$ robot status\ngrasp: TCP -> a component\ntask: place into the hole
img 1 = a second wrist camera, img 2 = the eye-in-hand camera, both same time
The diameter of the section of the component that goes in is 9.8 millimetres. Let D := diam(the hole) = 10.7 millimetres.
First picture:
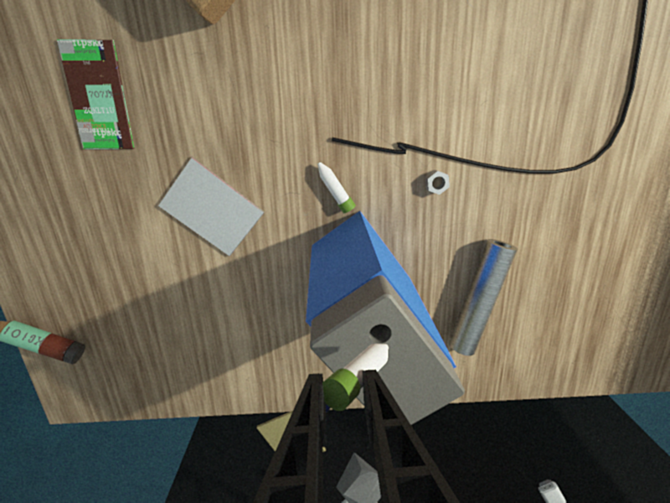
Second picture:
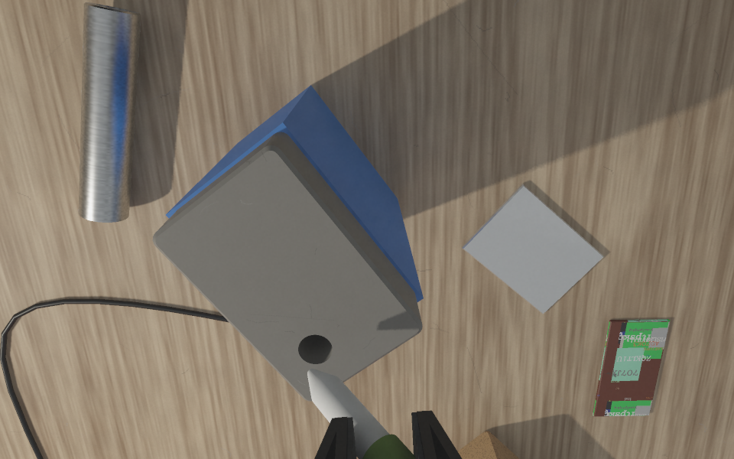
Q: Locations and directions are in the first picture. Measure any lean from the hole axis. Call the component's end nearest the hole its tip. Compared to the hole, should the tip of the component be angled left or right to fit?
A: Left.
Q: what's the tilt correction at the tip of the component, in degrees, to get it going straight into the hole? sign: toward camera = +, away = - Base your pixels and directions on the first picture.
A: +18°
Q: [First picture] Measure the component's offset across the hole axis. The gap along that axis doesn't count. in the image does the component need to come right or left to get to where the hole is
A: left
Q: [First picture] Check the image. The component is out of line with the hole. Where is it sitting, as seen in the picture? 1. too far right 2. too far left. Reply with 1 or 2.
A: 1
